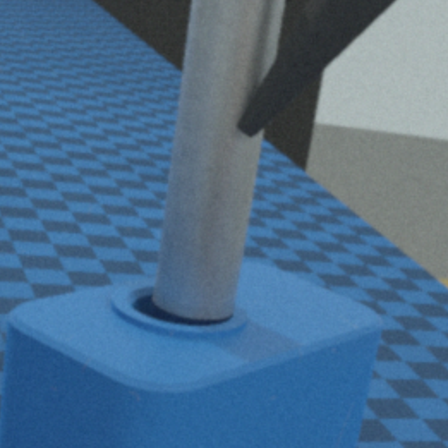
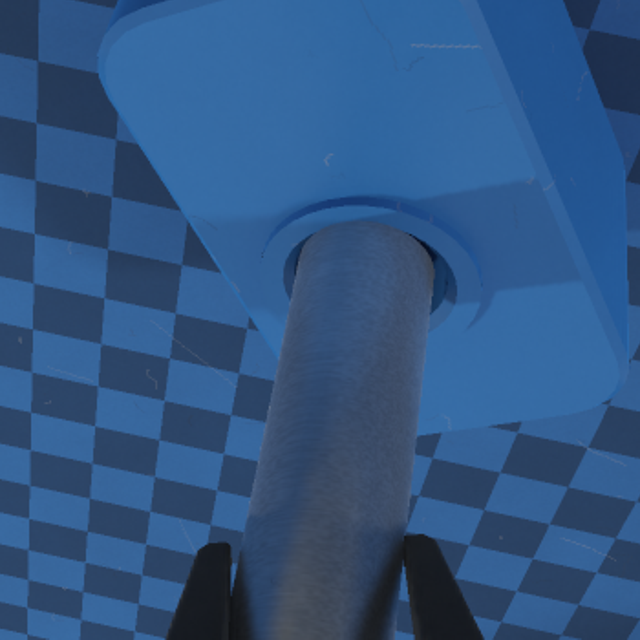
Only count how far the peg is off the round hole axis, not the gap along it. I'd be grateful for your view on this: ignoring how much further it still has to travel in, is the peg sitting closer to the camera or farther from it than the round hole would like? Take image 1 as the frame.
farther

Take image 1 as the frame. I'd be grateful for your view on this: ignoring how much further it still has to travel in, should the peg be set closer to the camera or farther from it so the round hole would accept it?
closer

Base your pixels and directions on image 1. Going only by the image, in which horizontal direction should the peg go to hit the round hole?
Leftward
